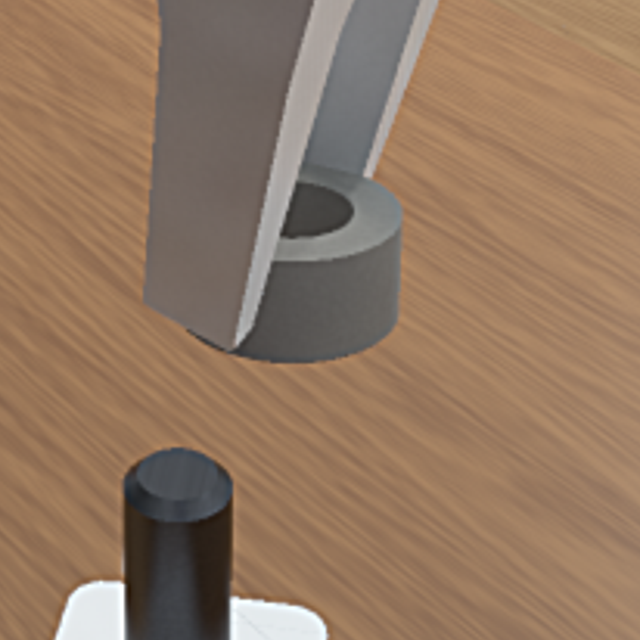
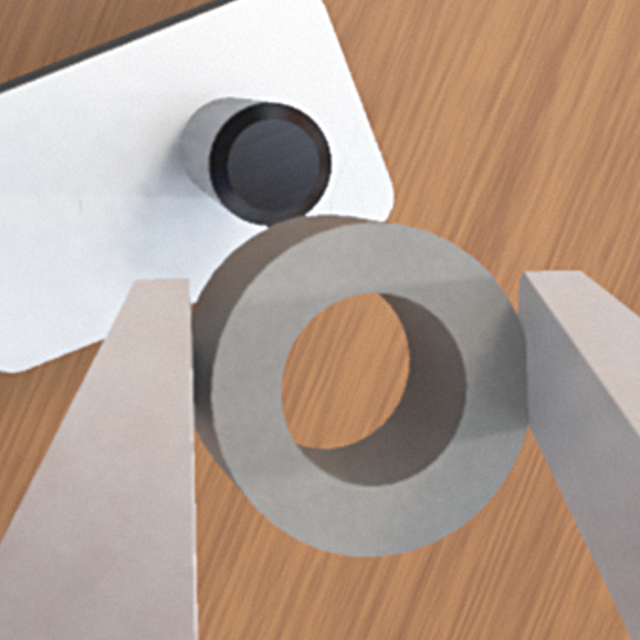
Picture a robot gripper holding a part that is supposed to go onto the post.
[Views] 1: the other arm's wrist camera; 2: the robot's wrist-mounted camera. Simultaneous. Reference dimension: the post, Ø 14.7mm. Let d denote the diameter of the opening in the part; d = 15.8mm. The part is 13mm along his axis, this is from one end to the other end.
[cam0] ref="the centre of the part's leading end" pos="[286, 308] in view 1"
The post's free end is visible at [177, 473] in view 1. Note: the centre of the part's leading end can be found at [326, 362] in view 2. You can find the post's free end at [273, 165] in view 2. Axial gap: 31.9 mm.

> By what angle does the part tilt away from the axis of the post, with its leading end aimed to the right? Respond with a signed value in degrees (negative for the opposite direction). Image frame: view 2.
-4.9

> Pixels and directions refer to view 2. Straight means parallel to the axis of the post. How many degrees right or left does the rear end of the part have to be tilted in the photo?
4.9° left.

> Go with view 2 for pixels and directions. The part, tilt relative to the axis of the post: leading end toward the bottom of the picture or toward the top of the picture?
down

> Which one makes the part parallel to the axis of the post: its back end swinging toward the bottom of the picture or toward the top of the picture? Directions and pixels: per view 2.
down

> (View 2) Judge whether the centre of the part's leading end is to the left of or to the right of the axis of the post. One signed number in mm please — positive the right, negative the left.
-0.5

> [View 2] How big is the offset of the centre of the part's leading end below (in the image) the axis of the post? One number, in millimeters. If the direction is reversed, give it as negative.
15.9

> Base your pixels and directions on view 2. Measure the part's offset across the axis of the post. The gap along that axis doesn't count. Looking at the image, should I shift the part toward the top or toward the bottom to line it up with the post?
Shift it toward the top of the image.

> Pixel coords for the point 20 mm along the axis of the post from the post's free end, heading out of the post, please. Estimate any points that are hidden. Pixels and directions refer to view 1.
[177, 347]

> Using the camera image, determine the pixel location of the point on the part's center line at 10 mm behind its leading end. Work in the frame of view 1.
[287, 233]

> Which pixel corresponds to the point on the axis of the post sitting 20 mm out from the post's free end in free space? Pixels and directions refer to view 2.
[307, 179]

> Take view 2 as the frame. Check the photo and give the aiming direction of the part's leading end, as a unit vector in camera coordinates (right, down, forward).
[-0.14, 0.01, 0.99]

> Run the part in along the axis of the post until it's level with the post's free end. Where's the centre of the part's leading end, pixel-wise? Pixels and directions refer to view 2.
[268, 301]

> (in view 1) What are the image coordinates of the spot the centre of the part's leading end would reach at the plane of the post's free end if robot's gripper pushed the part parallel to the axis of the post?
[281, 517]
